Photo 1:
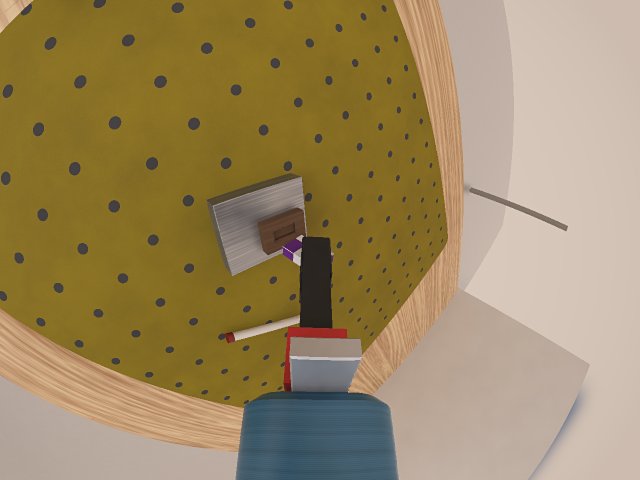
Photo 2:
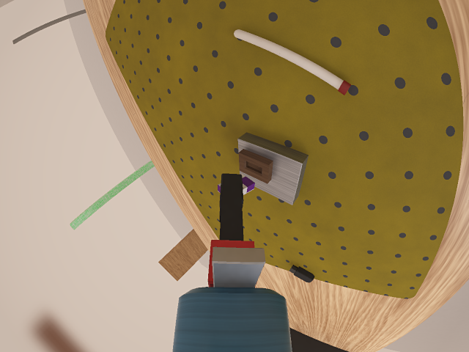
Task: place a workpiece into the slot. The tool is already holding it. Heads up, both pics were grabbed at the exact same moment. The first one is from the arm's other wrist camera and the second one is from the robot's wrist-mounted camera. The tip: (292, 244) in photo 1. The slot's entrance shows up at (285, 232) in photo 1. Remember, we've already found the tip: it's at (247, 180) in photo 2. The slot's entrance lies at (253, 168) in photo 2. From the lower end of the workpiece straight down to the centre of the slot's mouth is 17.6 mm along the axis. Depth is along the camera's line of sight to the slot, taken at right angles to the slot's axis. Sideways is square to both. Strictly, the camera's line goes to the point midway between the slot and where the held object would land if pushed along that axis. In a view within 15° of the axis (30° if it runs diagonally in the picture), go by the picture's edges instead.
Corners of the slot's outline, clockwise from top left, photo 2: (245, 161), (261, 168), (260, 174), (245, 167)
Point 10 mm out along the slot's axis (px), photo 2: (247, 173)
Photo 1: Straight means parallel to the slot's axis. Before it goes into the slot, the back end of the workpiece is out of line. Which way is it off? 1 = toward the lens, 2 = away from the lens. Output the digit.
2
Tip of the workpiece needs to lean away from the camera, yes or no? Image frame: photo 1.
Yes
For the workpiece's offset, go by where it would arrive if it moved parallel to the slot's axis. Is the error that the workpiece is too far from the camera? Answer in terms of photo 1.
No
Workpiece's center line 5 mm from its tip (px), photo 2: (244, 182)
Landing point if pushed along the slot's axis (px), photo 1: (278, 235)
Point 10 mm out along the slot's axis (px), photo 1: (293, 237)
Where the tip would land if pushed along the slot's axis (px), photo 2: (258, 170)
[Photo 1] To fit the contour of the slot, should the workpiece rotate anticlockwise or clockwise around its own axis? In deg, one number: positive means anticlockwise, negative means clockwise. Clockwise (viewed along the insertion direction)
+1
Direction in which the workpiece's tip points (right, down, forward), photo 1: [-0.75, -0.44, 0.49]
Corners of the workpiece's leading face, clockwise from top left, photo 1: (282, 246), (301, 234), (301, 243), (282, 254)
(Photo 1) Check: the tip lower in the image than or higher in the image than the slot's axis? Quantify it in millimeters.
4.4 mm lower
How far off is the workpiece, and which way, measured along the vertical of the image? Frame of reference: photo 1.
4.4 mm toward the bottom
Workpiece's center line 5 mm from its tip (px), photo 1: (297, 247)
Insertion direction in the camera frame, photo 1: [-0.62, -0.39, 0.68]
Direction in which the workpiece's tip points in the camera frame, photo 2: [0.75, -0.37, 0.54]
